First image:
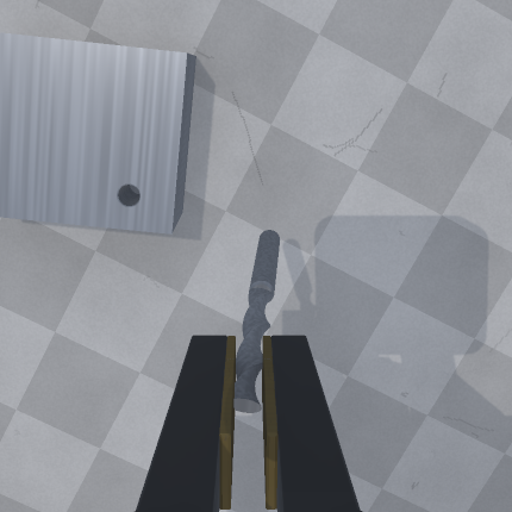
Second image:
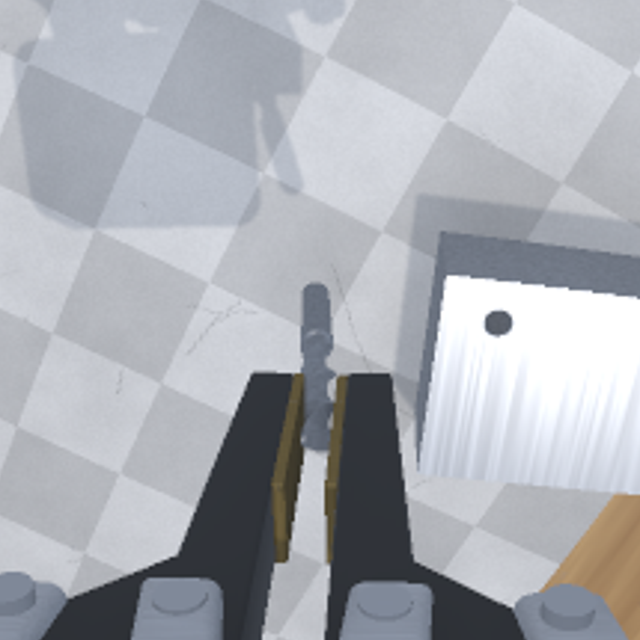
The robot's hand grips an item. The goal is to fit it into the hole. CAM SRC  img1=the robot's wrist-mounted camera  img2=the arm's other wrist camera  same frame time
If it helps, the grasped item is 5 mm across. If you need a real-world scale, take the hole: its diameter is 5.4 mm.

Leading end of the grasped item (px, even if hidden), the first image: [269, 239]
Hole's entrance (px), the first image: [128, 195]
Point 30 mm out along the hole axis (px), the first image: [102, 221]
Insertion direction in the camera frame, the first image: [-0.02, -0.18, 0.98]
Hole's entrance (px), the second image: [498, 323]
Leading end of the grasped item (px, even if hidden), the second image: [315, 294]
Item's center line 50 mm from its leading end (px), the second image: [318, 387]
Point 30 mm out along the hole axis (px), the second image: [515, 392]
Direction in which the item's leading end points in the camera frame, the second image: [-0.08, -0.39, 0.92]
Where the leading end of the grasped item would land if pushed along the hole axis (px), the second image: [318, 278]
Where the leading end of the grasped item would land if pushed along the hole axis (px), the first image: [268, 230]
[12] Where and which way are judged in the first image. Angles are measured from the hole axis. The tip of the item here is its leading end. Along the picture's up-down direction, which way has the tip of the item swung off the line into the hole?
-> Upward
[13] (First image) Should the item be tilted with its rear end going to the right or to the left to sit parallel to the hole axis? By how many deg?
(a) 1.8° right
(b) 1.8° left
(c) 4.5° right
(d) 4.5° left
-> c
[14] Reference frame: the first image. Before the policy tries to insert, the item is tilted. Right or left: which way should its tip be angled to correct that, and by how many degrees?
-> Left, 4.5 degrees
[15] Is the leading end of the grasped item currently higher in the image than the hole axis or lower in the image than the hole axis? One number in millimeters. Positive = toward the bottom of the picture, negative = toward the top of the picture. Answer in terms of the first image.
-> 9
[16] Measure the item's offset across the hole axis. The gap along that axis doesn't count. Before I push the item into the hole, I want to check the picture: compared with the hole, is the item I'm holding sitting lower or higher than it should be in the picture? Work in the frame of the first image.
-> lower
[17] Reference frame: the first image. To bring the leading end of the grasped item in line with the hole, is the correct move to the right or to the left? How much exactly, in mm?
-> Left, 35 mm
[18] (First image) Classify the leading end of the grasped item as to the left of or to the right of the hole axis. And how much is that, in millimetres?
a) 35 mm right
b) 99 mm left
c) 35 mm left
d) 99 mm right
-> a
